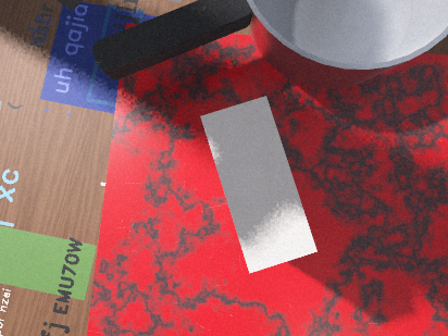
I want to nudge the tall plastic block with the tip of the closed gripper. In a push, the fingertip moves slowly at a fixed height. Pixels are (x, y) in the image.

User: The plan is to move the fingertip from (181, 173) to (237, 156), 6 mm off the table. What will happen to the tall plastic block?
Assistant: It slides, and turns clockwise by about 30° (seen from above).
